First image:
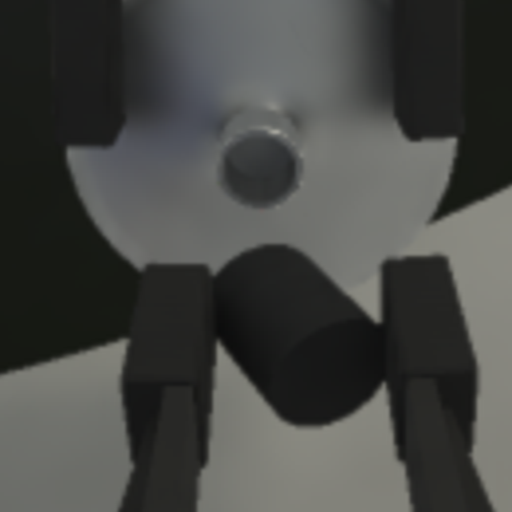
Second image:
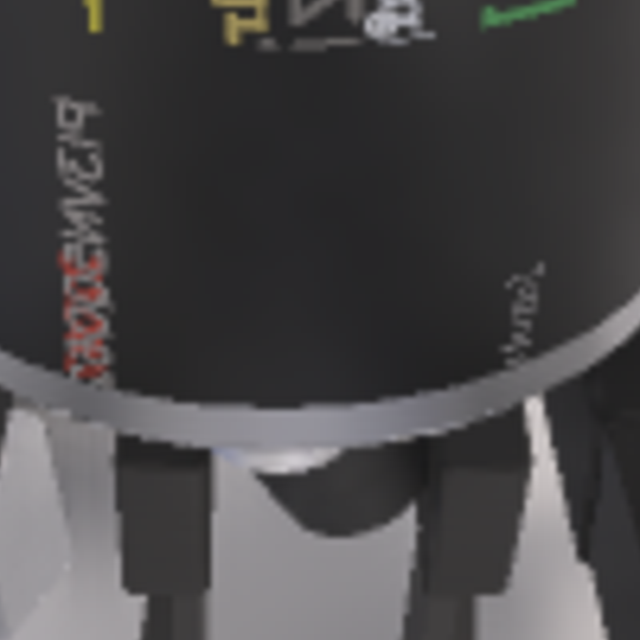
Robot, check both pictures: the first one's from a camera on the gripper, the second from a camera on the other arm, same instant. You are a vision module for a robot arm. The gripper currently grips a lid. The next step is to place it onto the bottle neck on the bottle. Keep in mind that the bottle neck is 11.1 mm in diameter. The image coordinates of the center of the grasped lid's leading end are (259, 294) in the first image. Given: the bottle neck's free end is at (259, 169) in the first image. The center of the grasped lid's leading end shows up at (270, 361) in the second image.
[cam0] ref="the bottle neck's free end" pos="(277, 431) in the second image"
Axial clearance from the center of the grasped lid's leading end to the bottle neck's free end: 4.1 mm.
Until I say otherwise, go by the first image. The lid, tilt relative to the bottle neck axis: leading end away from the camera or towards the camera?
Towards

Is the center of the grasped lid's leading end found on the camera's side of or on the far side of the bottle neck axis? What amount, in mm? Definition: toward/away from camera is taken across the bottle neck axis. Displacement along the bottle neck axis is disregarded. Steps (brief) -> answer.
The first image: leading end at (259, 294), bottle neck at (259, 169)
The second image: leading end at (270, 361), bottle neck at (277, 431)
Let g be the gap along the axis, d the offset away from the first image's camera, and s the offset to the right in the first image
s ≈ 0.2 mm
In the first image it looks 16.3 mm out along the axis: 0.26 g + 0.97 d = 16.3
In the second image it looks -6.5 mm out along the axis: 0.79 g - 0.62 d - 0.03 s = -6.5
Solving: g = 4.1 mm, d = 15.7 mm
Answer: Far side, 15.7 mm

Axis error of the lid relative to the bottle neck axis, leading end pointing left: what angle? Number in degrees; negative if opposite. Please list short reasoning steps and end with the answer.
Leading end at (259, 294)
10 mm back along its center line: (297, 336)
If it were straight, that would be at (258, 325)
The difference has a component of 38.6 px right
At about 8.77 px/mm, that's 38.6 / 8.77 = 4.4 mm
Its rear end leans asin(4.4 / 10) = 26° that way, so its leading end points left
Answer: 26
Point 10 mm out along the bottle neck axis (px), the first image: (259, 191)
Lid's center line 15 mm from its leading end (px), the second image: (343, 450)
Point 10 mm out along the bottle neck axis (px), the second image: (277, 523)
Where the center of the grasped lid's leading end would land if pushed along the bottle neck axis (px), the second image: (270, 323)
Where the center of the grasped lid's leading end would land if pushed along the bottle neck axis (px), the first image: (259, 282)

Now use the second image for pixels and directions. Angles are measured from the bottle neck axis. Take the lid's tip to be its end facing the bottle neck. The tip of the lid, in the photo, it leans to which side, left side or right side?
left

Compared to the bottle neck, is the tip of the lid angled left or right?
Left.
